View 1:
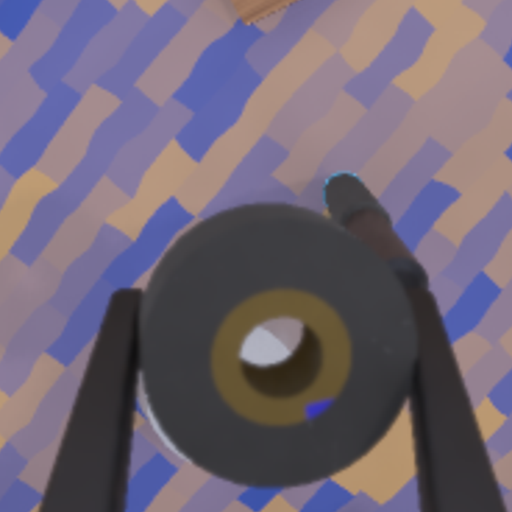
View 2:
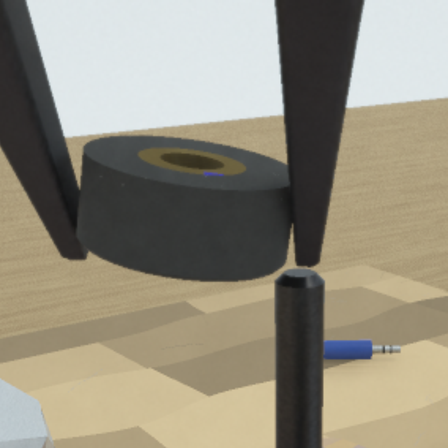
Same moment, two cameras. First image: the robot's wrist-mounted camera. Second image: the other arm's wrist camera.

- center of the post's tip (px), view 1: (401, 288)
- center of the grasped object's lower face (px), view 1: (265, 328)
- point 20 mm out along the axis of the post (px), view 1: (419, 319)
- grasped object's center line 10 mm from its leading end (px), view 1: (275, 346)
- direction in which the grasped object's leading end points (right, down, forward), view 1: [-0.15, -0.20, 0.97]
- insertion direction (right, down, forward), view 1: [0.00, -0.19, 0.98]
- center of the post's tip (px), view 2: (299, 272)
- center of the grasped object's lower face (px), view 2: (182, 248)
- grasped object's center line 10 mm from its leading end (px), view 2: (188, 194)
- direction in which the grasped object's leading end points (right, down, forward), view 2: [-0.15, 0.90, 0.41]
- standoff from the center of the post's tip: 5.1 mm
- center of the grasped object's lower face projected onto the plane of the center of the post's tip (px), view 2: (183, 276)
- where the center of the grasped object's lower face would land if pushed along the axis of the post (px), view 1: (265, 320)
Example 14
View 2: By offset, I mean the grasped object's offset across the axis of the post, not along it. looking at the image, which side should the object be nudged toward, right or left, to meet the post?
right
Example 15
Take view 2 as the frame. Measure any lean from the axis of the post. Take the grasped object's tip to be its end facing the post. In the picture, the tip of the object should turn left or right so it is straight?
right
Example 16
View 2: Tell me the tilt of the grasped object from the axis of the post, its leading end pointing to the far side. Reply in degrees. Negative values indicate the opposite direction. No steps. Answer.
2
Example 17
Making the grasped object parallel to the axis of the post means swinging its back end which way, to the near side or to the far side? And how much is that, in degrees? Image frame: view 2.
2 degrees to the far side
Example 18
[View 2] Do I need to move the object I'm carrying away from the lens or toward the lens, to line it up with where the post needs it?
I need to move it away from the lens.
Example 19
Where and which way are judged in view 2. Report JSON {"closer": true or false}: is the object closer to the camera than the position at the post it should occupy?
{"closer": true}
